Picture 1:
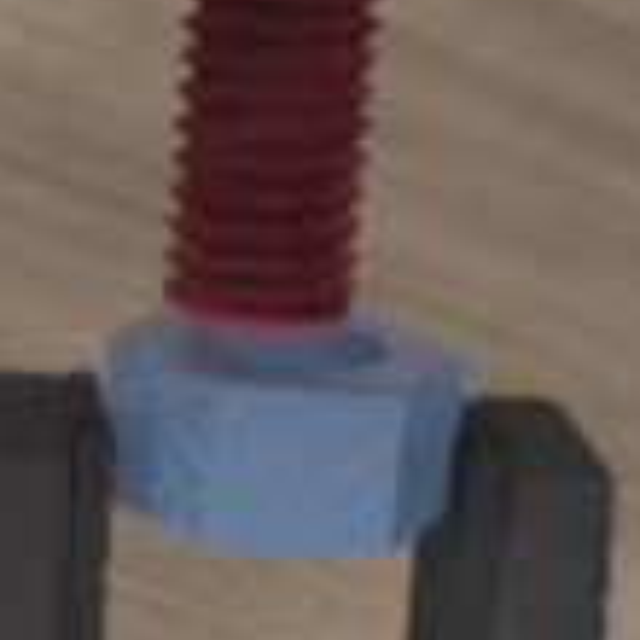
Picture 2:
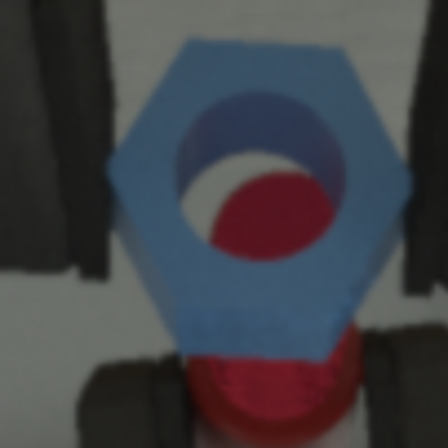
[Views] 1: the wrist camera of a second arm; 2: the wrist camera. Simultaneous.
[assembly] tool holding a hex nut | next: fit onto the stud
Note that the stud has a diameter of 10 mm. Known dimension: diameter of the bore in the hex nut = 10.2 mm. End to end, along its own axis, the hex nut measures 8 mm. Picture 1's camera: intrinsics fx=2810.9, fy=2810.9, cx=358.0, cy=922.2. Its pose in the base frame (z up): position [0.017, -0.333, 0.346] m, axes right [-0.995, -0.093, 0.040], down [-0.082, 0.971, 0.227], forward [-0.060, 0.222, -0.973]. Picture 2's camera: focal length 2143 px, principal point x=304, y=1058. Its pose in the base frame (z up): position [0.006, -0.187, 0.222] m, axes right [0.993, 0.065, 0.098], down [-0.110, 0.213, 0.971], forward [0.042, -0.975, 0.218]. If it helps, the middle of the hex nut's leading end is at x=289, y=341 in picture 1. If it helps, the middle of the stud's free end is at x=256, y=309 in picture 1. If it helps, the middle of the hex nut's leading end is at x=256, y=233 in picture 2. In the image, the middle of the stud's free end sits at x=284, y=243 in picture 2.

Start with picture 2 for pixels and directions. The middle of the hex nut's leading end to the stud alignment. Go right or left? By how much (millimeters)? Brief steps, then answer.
Leading end at x=256, y=233, stud at x=284, y=243
Gap along the axis ≈ 1.5 mm
Pushed straight on, it lands at x=256, y=242
Its miss has a component of 28.3 px left
Scale that way ≈ 15.64 px/mm
Offset = 28.3 / 15.64 = 1.8 mm
So: 1.8 mm right
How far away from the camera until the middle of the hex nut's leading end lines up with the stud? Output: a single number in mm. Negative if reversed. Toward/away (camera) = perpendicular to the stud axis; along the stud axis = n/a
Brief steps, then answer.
Picture 2: leading end at x=256, y=233, stud at x=284, y=243
Picture 1: leading end at x=289, y=341, stud at x=256, y=309
Let g be the gap along the axis, d the offset away from picture 2's camera, and s the offset to the right in picture 2
s ≈ -1.8 mm
In picture 2 it looks 0.4 mm out along the axis: 0.37 g + 0.93 d + 0.02 s = 0.4
In picture 1 it looks 1.4 mm out along the axis: 0.97 g - 0.24 d + 0.04 s = 1.4
Solving: g = 1.5 mm, d = -0.1 mm
So: 0.1
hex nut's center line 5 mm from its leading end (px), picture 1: x=280, y=437
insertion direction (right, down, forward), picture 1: [0.10, -0.89, -0.44]
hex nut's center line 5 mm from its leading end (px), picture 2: x=259, y=200
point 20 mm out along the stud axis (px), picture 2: x=296, y=99
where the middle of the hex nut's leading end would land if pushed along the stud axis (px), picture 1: x=292, y=311
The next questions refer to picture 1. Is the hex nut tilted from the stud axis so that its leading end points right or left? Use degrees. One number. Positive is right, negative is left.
0
